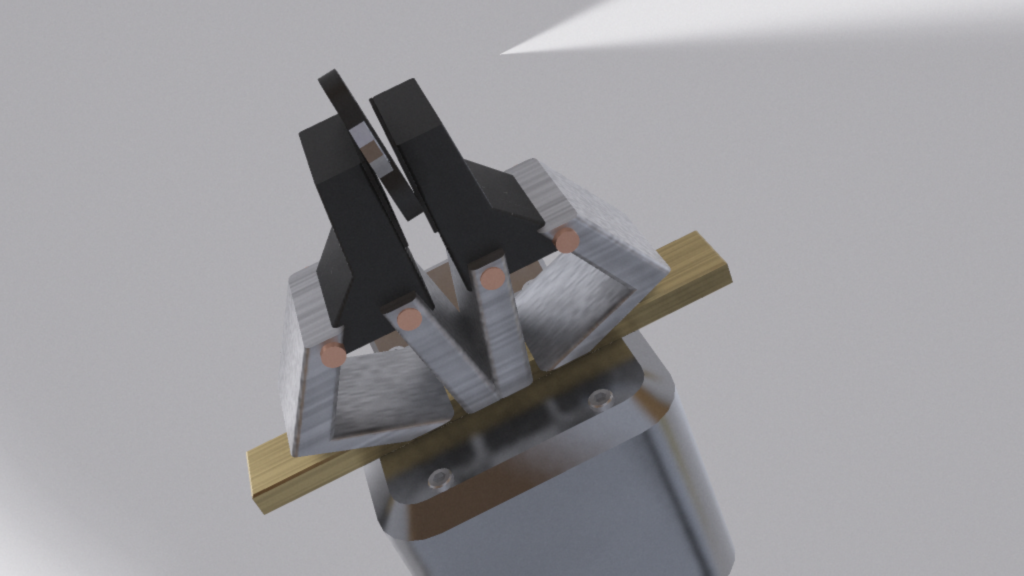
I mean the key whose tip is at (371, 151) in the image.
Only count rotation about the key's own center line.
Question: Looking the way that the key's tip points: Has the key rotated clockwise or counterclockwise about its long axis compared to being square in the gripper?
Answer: Clockwise
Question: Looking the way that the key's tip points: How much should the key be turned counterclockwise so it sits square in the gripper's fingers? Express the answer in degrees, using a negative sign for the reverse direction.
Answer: 6
